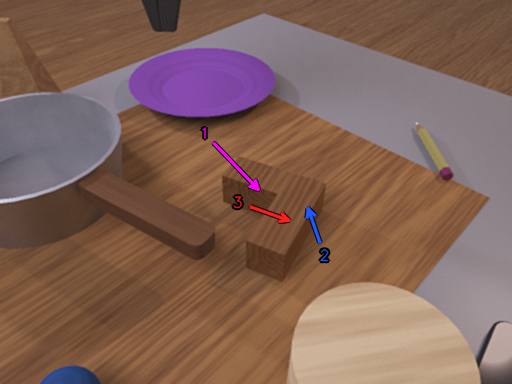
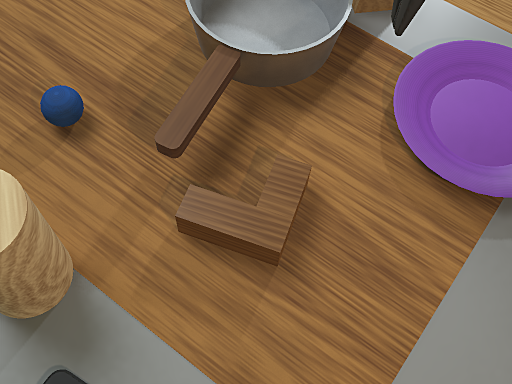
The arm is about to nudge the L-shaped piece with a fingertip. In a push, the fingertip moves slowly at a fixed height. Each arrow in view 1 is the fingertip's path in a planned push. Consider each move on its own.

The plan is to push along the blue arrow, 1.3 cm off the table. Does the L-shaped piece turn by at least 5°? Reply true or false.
true

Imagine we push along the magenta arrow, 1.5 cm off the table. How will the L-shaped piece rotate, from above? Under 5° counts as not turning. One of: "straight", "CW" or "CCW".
straight

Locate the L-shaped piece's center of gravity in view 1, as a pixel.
(275, 209)
